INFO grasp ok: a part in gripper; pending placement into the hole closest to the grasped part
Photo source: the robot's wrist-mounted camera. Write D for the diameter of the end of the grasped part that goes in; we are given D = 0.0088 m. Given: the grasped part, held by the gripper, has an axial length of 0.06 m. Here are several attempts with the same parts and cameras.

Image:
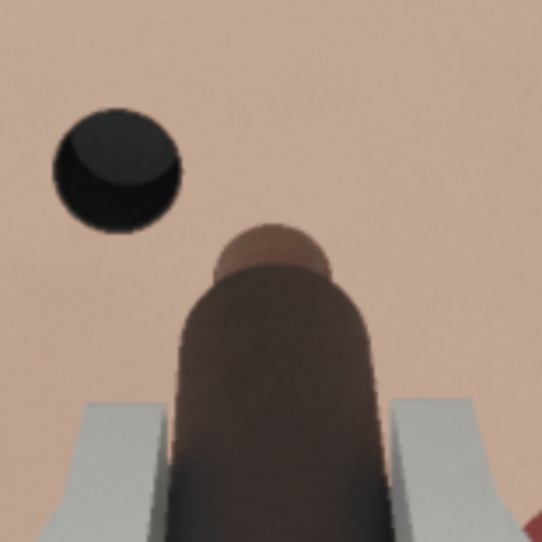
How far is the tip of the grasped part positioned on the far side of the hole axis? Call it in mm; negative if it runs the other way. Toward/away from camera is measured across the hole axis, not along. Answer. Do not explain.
1
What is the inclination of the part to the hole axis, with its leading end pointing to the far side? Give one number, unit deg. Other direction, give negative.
-3
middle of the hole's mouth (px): (117, 172)
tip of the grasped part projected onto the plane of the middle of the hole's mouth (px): (272, 204)

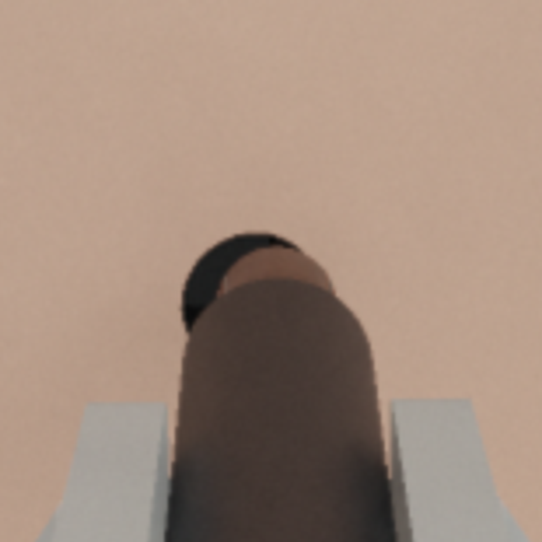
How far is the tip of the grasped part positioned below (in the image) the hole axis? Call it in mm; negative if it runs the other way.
0
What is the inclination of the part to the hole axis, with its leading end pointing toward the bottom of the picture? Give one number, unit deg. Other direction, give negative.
0
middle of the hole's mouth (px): (251, 301)
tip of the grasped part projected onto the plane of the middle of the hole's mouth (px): (273, 297)

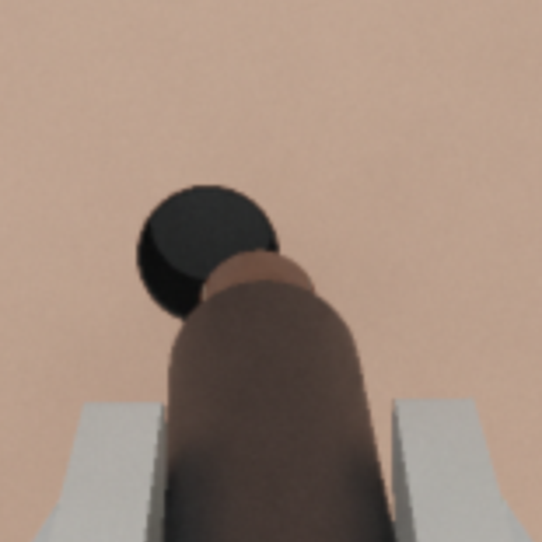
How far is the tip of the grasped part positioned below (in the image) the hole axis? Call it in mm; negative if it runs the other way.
4
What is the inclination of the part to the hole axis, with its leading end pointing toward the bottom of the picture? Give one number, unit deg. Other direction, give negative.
-5
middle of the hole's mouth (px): (208, 255)
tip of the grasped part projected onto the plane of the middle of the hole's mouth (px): (258, 302)
